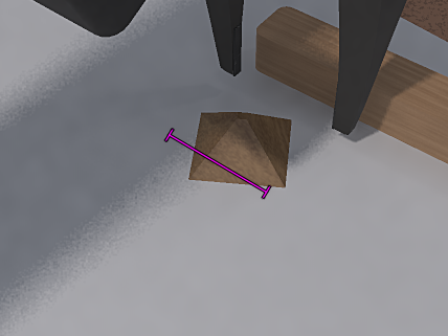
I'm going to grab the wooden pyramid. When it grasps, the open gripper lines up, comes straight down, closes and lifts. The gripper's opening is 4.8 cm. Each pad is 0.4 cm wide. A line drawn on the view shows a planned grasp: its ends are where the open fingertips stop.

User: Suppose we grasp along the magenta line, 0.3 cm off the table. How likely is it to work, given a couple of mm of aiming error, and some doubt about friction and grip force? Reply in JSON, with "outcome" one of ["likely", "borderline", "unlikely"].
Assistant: {"outcome": "unlikely"}
